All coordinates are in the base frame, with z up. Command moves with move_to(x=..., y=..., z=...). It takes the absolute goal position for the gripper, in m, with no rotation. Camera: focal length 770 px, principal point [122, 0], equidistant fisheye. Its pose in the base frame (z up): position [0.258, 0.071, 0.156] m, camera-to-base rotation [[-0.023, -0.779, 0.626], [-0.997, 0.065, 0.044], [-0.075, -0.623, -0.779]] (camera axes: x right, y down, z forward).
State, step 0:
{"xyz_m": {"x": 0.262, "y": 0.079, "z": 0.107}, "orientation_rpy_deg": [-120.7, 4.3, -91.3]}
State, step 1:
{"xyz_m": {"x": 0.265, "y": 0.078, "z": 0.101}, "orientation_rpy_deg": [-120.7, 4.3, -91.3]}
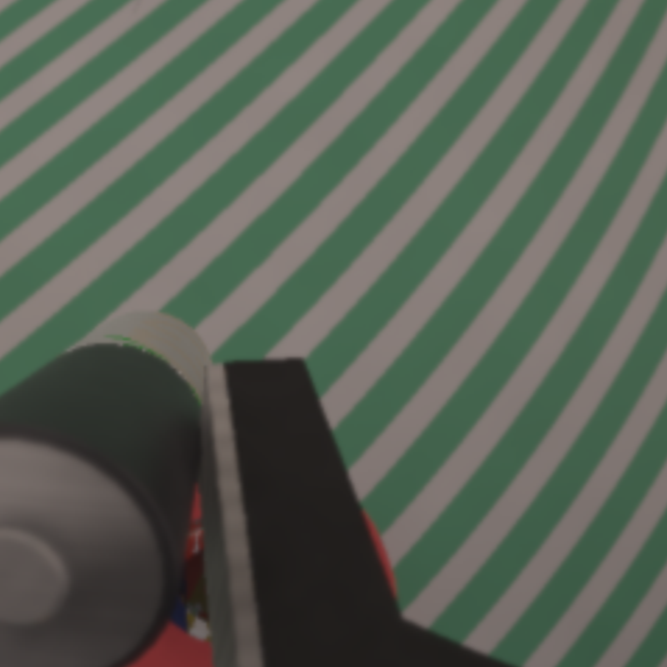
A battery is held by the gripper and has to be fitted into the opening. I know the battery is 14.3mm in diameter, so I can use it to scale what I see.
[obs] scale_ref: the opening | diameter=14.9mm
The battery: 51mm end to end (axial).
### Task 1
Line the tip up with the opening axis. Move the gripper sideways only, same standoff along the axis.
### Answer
move_to(x=0.237, y=0.069, z=0.101)
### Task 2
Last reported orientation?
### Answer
[-120.7, 4.3, -91.3]
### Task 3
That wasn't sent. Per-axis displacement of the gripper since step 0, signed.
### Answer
{"x": 0.003, "y": -0.001, "z": -0.006}
